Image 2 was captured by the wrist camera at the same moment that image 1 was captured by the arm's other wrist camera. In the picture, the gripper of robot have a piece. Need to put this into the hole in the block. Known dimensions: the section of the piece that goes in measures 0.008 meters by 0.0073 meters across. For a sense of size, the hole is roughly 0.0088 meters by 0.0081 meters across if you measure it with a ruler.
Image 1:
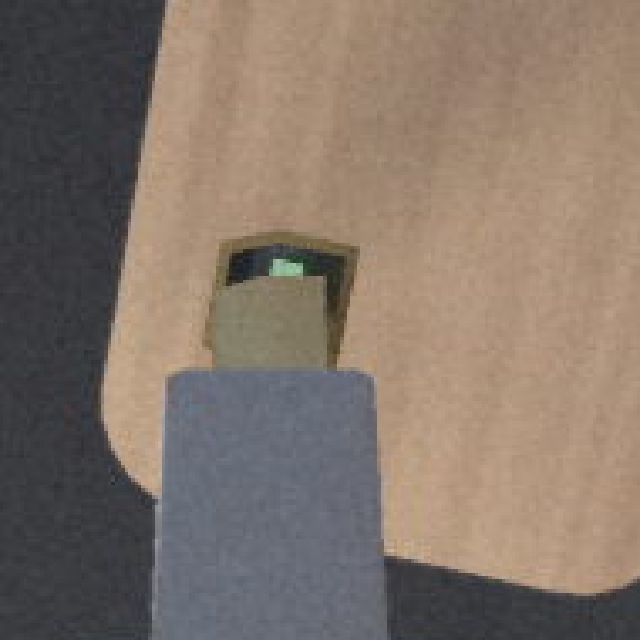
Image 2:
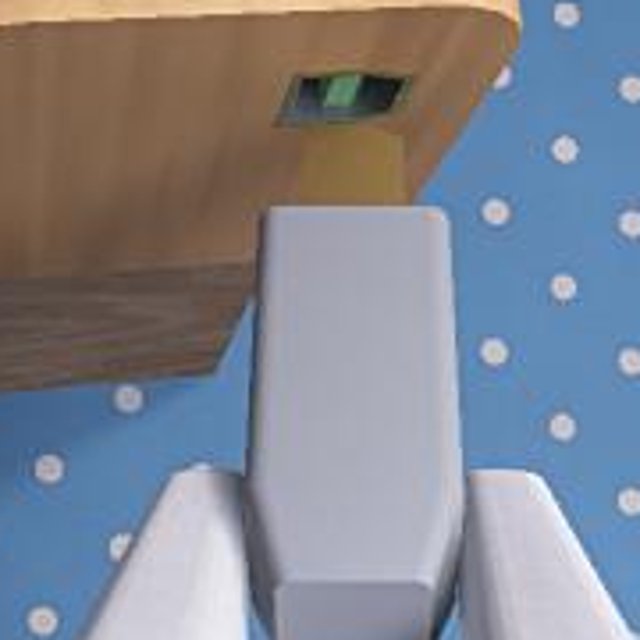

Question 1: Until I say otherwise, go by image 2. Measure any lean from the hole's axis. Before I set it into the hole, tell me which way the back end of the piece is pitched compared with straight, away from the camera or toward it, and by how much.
Toward the camera by 34°
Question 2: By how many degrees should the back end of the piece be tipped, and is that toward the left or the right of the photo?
5°, toward the right.
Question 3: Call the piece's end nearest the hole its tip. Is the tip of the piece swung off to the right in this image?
Yes.
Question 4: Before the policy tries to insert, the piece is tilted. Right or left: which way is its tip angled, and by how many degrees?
Right, 5 degrees
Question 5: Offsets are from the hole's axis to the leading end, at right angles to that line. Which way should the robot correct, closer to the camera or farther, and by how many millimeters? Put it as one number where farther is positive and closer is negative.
+0.6 mm
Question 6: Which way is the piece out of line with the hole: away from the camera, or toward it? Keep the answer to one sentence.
It is out of line toward the camera.
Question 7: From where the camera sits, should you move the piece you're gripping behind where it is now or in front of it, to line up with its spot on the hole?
Behind
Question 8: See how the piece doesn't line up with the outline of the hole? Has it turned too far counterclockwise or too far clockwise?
counterclockwise
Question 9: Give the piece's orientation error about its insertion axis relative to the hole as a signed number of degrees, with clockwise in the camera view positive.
-9°
